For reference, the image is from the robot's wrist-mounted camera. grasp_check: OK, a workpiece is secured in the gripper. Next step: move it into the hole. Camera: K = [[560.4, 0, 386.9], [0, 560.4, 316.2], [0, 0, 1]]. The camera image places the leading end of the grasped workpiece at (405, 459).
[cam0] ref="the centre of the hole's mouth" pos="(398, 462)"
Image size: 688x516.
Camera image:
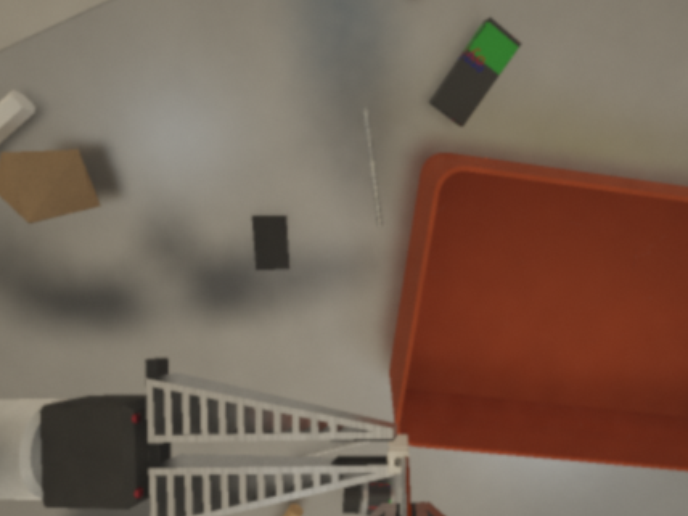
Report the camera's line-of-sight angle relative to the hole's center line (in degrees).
14°
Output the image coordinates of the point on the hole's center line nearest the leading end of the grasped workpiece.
(398, 462)
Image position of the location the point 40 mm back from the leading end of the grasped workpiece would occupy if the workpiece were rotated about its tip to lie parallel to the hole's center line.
(406, 489)
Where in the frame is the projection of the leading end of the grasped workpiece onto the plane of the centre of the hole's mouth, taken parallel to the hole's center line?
(405, 459)
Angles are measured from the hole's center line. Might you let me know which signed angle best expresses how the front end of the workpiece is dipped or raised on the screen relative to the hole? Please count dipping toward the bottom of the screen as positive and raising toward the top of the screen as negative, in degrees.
-6°
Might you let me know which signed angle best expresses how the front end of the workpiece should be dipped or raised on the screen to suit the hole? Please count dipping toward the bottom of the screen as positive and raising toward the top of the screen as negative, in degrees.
+6°
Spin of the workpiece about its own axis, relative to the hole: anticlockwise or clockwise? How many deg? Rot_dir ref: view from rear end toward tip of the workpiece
Unclear from this view: probably between 16° clockwise and 27° anticlockwise. I'd look again from closer, or from another side.
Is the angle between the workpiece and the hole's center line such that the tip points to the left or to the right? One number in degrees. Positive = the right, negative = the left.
0
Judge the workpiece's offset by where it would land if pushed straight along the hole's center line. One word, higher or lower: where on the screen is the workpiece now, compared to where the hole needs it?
higher
